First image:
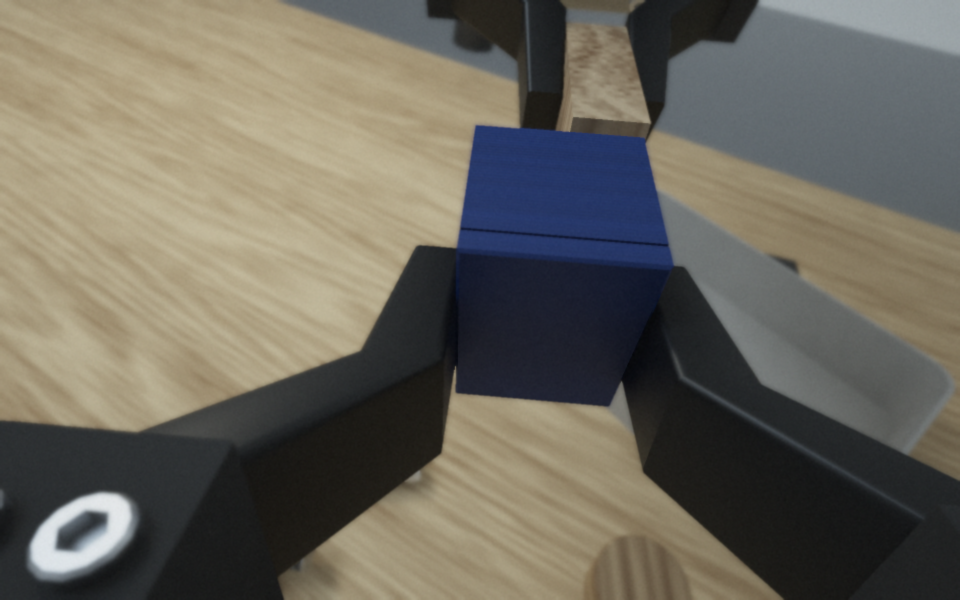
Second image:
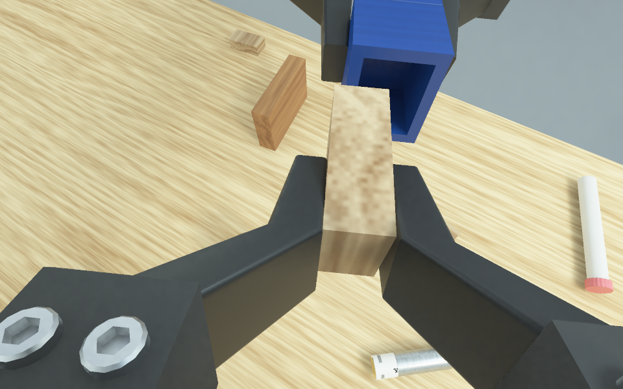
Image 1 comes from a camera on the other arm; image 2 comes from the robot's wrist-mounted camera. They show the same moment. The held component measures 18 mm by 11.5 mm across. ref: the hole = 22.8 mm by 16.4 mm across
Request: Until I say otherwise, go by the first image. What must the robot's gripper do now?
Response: Shift the held component 9 mm left. Then push it straight in.
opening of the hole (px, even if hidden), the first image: (545, 215)
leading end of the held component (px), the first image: (598, 171)
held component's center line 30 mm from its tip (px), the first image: (587, 81)
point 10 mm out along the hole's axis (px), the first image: (544, 176)
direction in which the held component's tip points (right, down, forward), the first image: [-0.08, 0.75, -0.65]
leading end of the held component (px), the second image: (355, 118)
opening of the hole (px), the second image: (387, 100)
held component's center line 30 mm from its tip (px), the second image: (352, 232)
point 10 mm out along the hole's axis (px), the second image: (389, 129)
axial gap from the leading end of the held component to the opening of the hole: 10 mm
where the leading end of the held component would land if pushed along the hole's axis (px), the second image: (356, 90)
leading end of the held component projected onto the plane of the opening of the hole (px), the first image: (603, 209)

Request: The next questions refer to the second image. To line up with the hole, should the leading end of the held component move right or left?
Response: right

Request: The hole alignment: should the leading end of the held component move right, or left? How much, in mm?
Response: right, 8 mm
